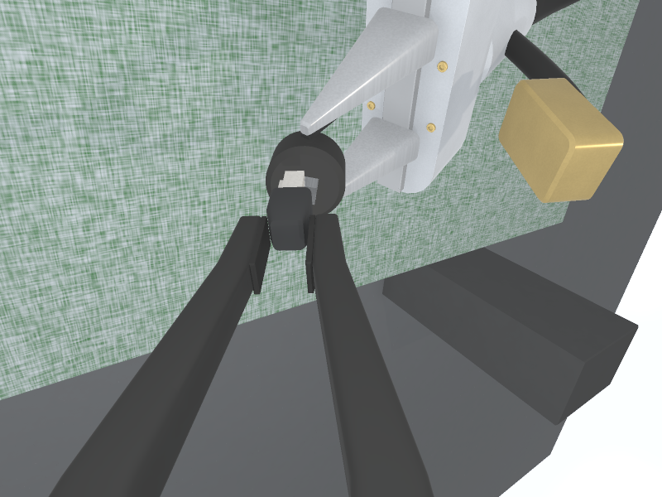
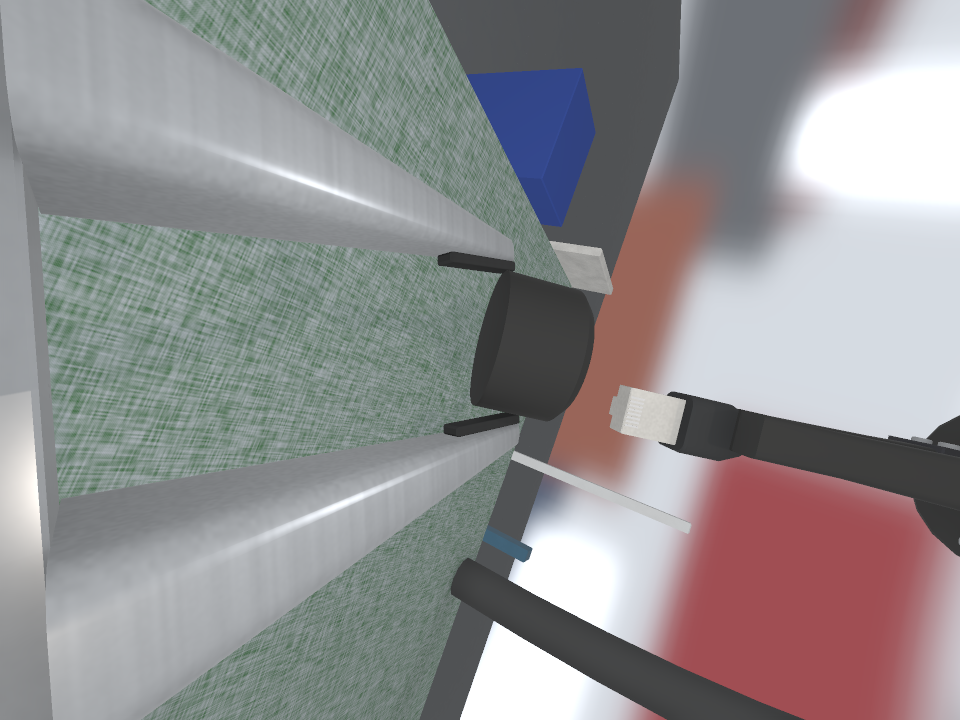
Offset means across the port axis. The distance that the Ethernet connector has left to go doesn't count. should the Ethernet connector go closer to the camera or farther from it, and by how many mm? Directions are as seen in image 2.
closer to the camera, 2 mm

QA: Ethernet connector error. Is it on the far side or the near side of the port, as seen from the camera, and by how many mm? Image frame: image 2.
Far side, 2 mm

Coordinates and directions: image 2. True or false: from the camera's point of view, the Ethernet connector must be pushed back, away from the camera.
False

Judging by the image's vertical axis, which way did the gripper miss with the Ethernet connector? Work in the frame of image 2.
Down

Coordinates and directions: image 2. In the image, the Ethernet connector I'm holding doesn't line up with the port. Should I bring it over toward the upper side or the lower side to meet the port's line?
upper
